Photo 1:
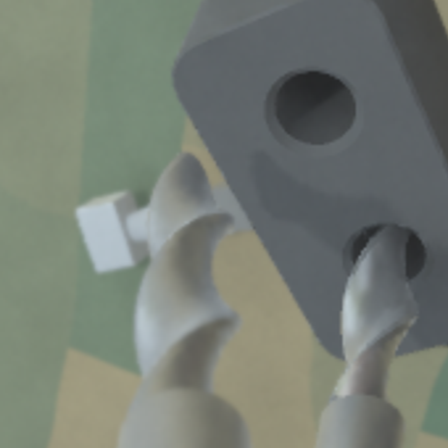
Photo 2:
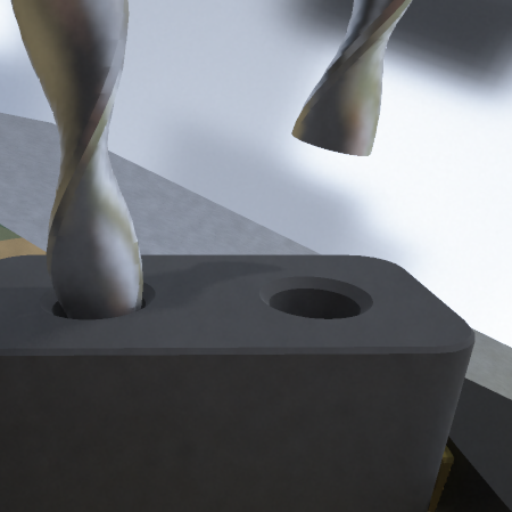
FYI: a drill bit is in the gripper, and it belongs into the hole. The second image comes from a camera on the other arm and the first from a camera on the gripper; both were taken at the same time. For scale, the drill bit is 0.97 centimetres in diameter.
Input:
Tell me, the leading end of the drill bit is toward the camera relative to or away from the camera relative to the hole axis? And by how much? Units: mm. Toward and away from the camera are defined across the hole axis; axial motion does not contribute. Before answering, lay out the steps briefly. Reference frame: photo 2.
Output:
Photo 2: leading end at [331, 143], hole at [315, 295]
Photo 1: leading end at [192, 191], hole at [313, 113]
Let g be the gap along the axis, d the offset away from photo 2's camera, and s the offset to the right in photo 2
s ≈ -0.1 mm
In photo 2 it looks 17.9 mm out along the axis: 0.93 g + 0.37 d = 17.9
In photo 1 it looks -11.2 mm across the axis (right is positive): -0.92 d - 0.39 s = -11.2
Solving: g = 14.4 mm, d = 12.2 mm
Answer: away, 12.2 mm
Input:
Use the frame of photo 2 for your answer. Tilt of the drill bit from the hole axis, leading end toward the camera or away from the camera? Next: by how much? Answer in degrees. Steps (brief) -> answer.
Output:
If it were straight, the drill bit would be seen about 85° from end-on
It's seen about 70° from end-on
Its rear end leans 85 - 70 = 15° toward the camera, so its leading end points away from the camera
Answer: away, 15 degrees
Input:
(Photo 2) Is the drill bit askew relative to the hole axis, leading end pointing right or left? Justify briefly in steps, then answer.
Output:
Leading end at [331, 143]
10 mm back along its center line: [362, 50]
If it were straight, that would be at [342, 45]
The difference has a component of 20.7 px right
At about 9.69 px/mm, that's 20.7 / 9.69 = 2.1 mm
Its rear end leans asin(2.1 / 10) = 12° that way, so its leading end points left
Answer: left
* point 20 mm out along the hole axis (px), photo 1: [288, 210]
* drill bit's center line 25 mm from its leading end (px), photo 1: [189, 279]
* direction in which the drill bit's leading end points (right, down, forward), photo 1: [-0.01, -0.51, 0.86]
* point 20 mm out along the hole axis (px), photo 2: [338, 90]
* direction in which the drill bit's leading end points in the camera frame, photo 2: [-0.16, 0.72, 0.68]
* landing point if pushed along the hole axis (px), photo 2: [317, 261]
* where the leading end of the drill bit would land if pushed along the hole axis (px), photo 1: [217, 125]
